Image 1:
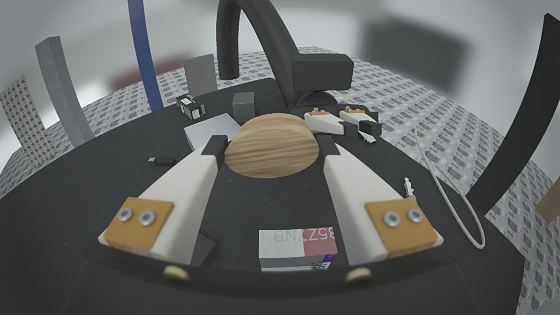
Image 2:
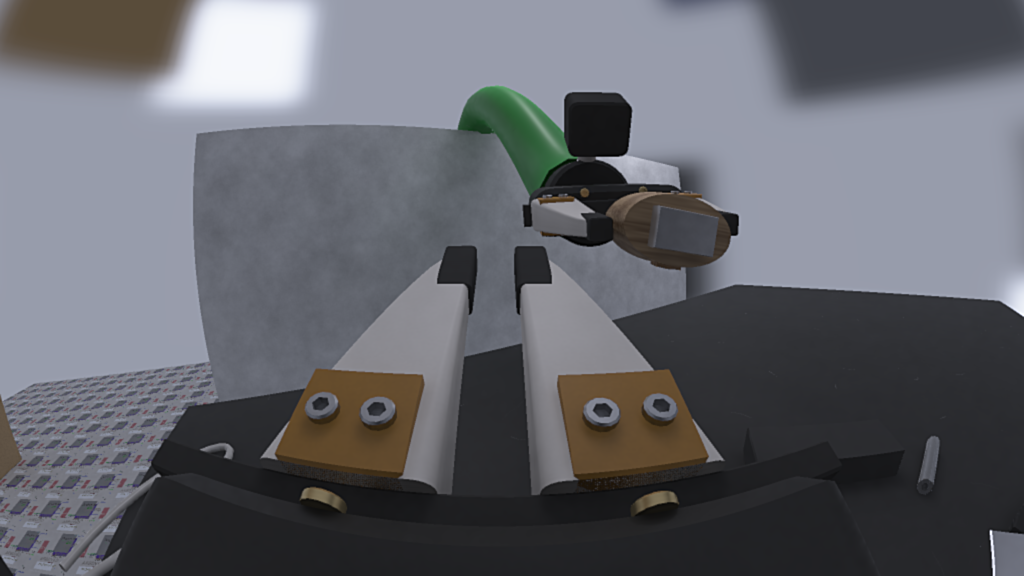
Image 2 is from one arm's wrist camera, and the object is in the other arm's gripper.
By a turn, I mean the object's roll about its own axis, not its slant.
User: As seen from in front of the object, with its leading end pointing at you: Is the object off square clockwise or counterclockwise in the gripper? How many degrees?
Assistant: clockwise, 11°

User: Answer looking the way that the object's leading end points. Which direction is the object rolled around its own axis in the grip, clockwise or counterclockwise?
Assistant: counterclockwise

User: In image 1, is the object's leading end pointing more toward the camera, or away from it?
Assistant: away
